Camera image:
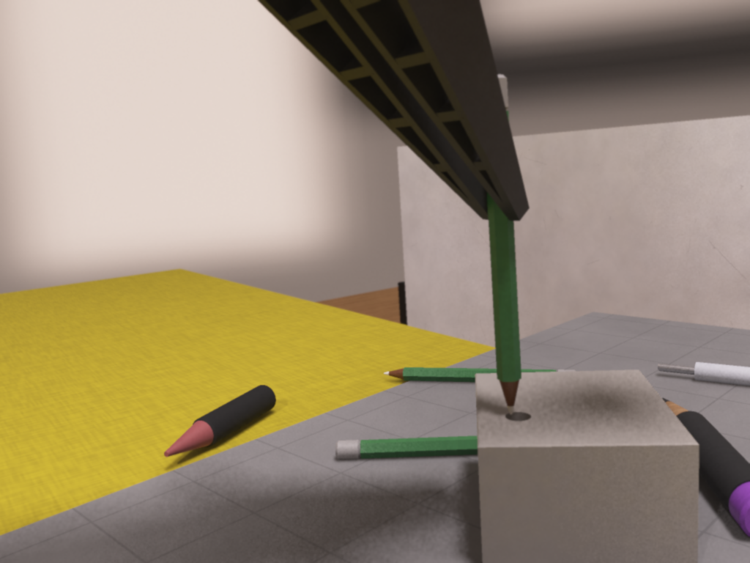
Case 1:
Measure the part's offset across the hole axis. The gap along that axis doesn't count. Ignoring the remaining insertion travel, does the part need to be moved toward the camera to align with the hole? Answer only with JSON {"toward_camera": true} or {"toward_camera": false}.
{"toward_camera": true}
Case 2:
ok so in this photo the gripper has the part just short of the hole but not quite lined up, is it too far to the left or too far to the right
too far to the left
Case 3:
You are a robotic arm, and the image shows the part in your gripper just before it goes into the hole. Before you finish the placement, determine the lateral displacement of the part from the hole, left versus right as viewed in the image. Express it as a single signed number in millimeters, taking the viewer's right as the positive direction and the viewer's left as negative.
-2.1 mm
